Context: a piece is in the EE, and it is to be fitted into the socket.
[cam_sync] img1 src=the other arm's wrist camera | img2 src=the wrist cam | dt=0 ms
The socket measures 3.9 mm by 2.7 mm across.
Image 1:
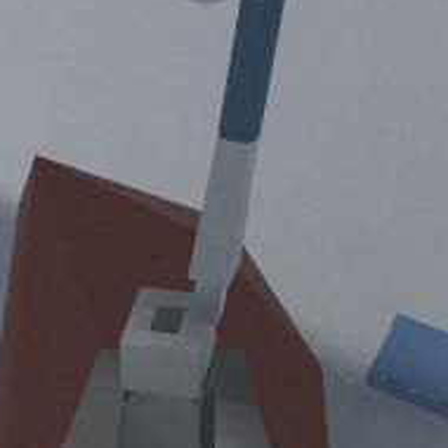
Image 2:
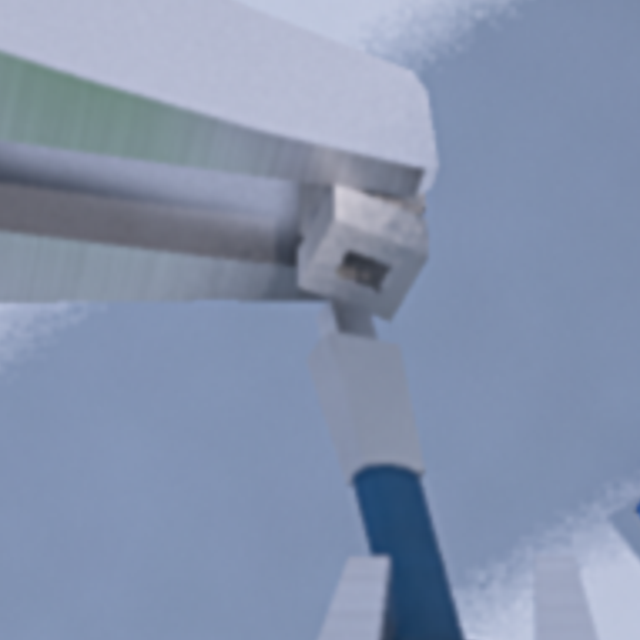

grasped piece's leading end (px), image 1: (206, 316)
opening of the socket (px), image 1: (168, 318)
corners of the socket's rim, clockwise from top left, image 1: (158, 304), (186, 307), (178, 333), (149, 330)
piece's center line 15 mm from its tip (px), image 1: (233, 163)
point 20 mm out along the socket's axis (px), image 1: (161, 134)
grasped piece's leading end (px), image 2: (341, 310)
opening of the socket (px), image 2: (363, 271)
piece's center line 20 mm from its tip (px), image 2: (392, 500)
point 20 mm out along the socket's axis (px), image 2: (364, 420)
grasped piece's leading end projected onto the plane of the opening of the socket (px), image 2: (341, 303)
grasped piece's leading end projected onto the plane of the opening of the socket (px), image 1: (206, 324)
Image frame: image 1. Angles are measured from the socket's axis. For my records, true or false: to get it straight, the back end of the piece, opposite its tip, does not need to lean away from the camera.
True
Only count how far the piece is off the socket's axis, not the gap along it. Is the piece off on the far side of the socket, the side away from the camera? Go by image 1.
No
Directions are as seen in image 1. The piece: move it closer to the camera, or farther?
Farther
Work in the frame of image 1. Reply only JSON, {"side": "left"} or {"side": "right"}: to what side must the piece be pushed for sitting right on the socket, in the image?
{"side": "left"}
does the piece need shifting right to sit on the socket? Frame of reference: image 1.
no
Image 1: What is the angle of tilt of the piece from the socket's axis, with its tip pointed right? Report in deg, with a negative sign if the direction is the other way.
-10
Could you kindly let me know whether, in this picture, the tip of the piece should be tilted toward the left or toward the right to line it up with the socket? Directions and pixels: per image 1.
The tip should be tilted toward the right.
